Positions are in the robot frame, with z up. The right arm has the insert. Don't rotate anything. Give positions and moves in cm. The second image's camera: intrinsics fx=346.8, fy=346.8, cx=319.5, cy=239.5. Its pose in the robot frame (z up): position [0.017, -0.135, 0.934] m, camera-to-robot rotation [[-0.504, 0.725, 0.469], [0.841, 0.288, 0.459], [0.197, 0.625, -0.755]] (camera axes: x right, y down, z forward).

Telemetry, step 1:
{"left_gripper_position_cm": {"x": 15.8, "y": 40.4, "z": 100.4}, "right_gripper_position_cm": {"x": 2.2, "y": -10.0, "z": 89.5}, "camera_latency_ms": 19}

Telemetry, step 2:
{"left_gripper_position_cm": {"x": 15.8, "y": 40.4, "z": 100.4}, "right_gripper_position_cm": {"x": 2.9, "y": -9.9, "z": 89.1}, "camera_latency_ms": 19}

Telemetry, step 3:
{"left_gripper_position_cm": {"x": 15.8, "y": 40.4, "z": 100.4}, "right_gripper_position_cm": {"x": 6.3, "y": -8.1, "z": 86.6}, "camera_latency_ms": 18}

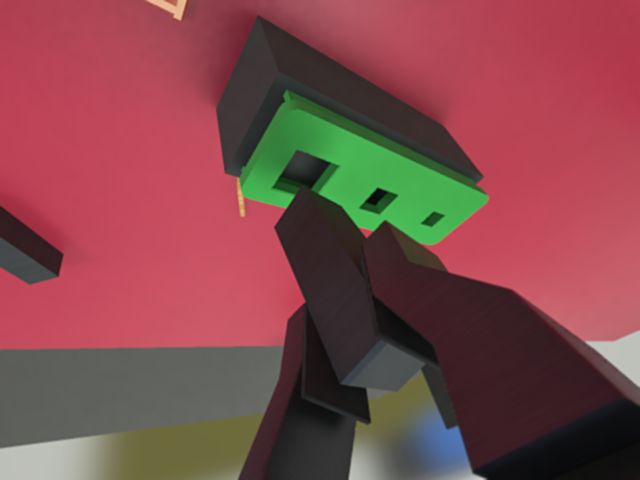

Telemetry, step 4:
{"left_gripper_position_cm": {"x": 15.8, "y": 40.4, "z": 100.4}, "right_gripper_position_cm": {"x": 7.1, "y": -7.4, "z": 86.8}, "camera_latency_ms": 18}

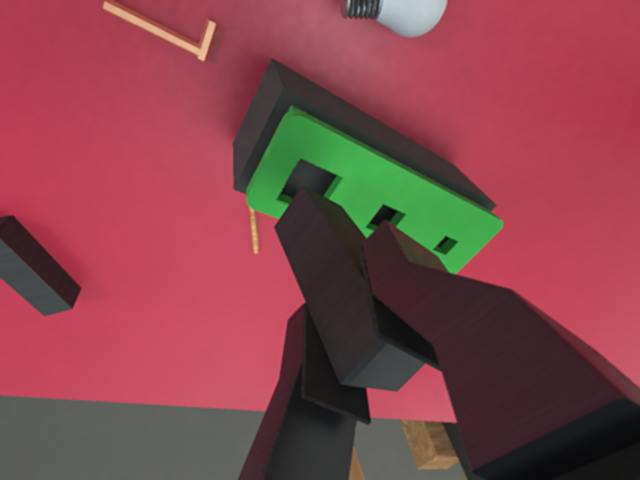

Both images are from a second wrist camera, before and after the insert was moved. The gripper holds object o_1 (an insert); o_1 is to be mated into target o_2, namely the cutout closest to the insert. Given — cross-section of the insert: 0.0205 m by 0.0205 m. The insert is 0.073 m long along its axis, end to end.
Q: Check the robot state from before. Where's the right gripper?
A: {"x": 7.1, "y": -7.4, "z": 86.8}
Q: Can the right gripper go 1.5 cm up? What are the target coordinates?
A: {"x": 7.1, "y": -7.4, "z": 88.3}
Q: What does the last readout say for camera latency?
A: 18 ms
